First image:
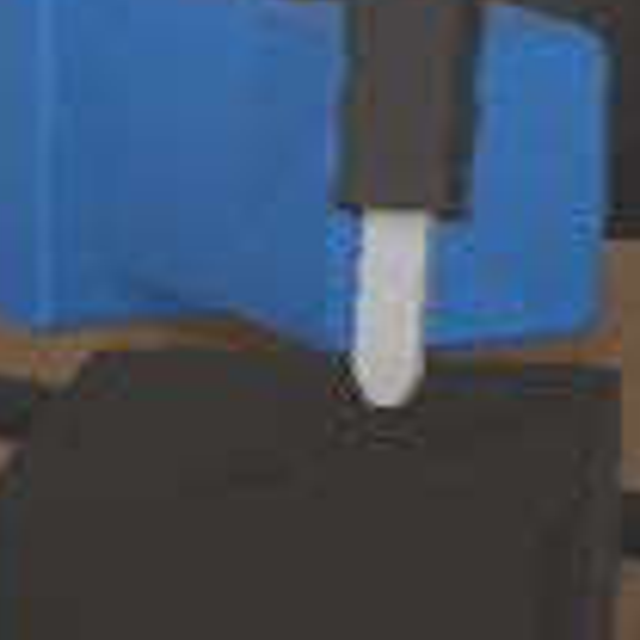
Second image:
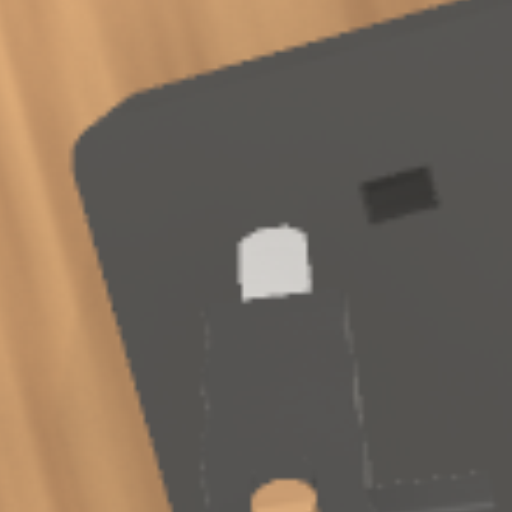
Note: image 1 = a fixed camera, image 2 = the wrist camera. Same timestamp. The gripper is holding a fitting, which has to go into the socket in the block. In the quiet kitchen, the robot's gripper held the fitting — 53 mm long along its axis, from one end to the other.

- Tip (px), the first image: (385, 405)
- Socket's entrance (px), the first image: (255, 473)
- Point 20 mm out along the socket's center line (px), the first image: (258, 239)
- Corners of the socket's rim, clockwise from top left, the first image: (222, 467), (294, 470), (288, 480), (215, 477)
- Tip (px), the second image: (273, 234)
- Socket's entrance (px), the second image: (399, 195)
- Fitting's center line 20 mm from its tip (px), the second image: (282, 376)
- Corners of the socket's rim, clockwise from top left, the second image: (360, 185), (427, 166), (438, 205), (371, 224)
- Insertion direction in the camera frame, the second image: [0.04, -0.01, 1.00]
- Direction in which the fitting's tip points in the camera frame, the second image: [-0.03, -0.33, 0.94]
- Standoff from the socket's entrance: 6.5 mm
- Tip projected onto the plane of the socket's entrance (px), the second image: (276, 220)
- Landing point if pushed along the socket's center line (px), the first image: (384, 481)
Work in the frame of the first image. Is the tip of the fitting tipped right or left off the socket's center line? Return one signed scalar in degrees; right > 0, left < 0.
-4
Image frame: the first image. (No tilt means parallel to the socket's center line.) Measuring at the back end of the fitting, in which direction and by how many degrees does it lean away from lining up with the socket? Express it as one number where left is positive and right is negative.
-4°
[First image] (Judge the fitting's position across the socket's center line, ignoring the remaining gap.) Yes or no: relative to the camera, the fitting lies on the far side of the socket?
No
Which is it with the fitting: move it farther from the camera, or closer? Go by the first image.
Move it farther from the camera, 2.3 mm.
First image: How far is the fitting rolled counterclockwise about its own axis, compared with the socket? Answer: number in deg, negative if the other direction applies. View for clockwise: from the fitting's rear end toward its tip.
-9
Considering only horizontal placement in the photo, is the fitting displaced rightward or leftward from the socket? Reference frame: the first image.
It's displaced rightward.
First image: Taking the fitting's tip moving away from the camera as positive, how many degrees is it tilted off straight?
-19°
